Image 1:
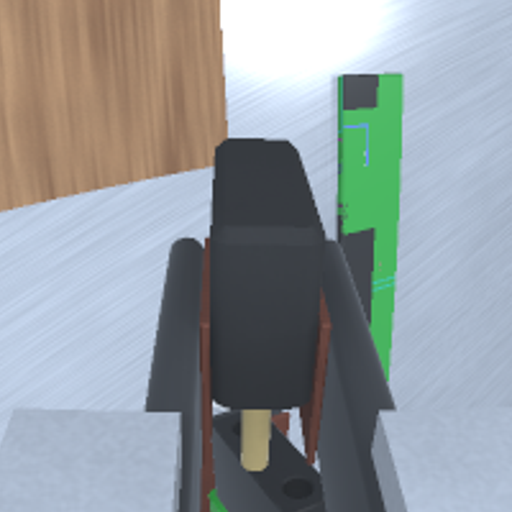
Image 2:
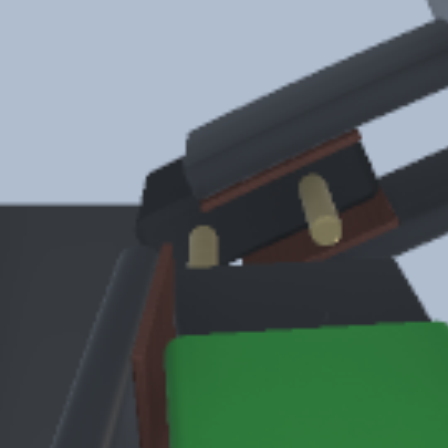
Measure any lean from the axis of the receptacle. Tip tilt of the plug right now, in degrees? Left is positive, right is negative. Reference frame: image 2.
+3°
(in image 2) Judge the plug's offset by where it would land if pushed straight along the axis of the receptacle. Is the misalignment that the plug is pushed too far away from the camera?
No
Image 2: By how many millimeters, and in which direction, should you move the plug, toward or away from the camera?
3 mm away from the camera
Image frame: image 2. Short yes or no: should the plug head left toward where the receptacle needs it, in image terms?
No
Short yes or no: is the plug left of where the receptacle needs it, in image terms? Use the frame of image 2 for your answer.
Yes
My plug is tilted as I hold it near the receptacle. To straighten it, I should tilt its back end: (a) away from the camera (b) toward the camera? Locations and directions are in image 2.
b
